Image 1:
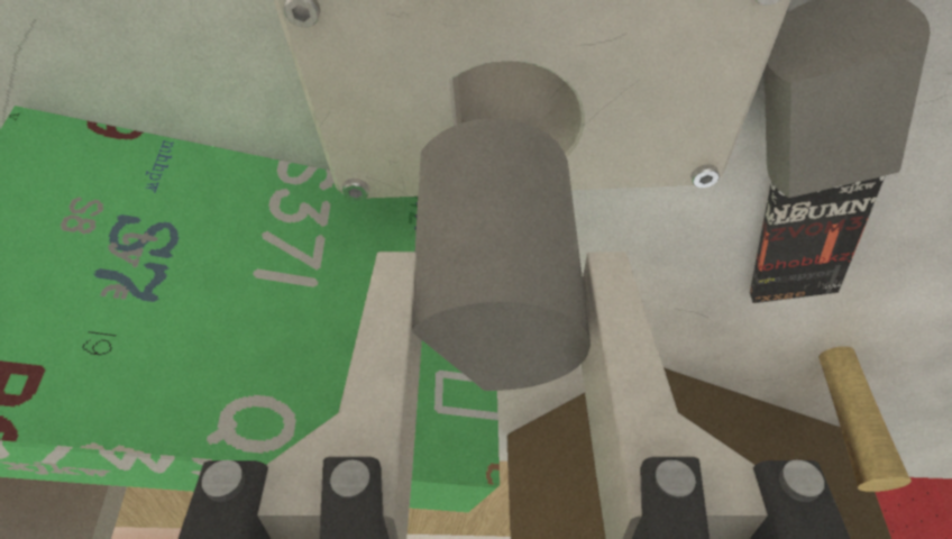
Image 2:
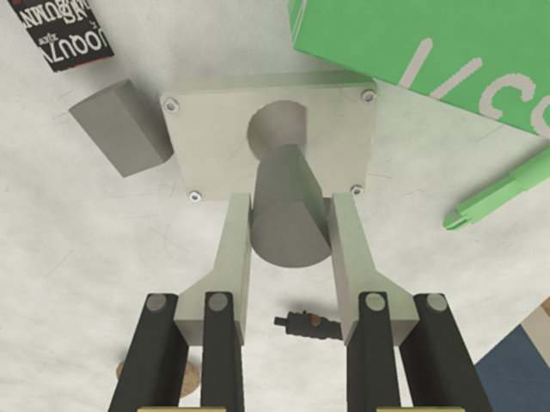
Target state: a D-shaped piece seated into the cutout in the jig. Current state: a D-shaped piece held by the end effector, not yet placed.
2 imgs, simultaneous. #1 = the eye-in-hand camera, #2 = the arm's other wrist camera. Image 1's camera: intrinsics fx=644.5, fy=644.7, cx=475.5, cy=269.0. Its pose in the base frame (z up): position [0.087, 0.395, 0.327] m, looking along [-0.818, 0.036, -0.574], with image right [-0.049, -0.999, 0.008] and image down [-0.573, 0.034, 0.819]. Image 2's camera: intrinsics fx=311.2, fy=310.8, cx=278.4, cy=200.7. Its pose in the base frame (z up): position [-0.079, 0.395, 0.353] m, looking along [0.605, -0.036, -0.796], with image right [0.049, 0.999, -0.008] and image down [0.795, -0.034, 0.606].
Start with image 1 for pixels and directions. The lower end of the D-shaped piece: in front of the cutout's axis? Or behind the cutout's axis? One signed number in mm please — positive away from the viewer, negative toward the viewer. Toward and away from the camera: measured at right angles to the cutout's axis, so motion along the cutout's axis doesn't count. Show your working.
Image 1: leading end at (491, 177), cutout at (504, 127)
Image 2: leading end at (291, 175), cutout at (283, 137)
Let g be the gap along the axis, d the offset away from image 1's camera, and s the offset to the right in image 1
s ≈ -3.2 mm
In image 1 it looks 9.4 mm out along the axis: 0.68 g + 0.74 d + 0.01 s = 9.4
In image 2 it looks 16.3 mm out along the axis: 0.43 g - 0.9 d + 0.04 s = 16.3
Solving: g = 22.2 mm, d = -7.6 mm
So: -7.6

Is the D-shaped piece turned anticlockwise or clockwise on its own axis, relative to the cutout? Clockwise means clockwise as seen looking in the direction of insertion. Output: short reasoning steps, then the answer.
Across its leading end, its midline runs from (439, 196) to (547, 156)
Matched to the cutout, that would run from (431, 179) to (552, 174)
So it's rolled about 25° anticlockwise
So: anticlockwise

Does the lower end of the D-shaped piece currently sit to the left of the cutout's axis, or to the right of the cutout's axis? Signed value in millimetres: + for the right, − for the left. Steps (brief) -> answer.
Leading end at (491, 177), cutout at (504, 127)
Gap along the axis ≈ 22.1 mm
Pushed straight in, it lands at (489, 101)
Its miss has a component of 14.4 px to the left
Scale that way ≈ 4.53 px/mm
Offset = 14.4 / 4.53 = 3.2 mm
So: -3.2
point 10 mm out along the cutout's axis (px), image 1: (506, 159)
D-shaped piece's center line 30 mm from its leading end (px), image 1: (495, 307)
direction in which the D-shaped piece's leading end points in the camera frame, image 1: [-0.01, -0.82, 0.57]
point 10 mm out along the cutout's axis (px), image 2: (283, 147)
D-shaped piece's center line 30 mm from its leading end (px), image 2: (294, 221)
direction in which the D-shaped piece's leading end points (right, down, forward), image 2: [0.01, -0.61, 0.80]
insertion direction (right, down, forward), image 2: [0.01, -0.61, 0.80]
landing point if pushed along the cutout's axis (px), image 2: (290, 151)
